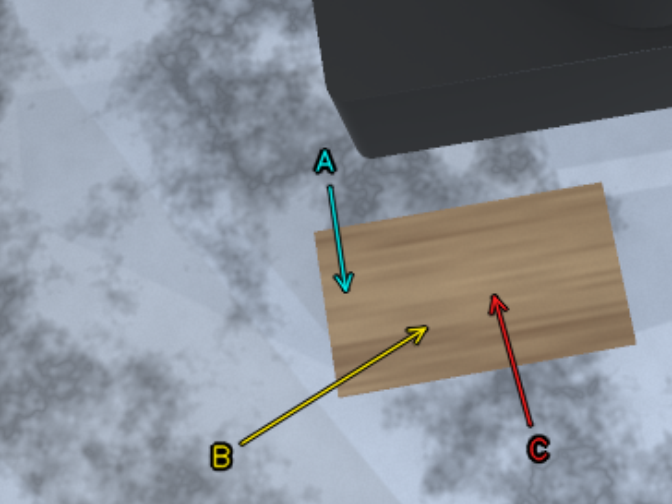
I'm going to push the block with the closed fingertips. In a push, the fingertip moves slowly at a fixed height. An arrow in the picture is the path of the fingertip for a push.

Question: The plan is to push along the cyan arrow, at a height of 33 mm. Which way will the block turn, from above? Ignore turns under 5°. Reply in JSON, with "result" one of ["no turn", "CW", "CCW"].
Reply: {"result": "CCW"}
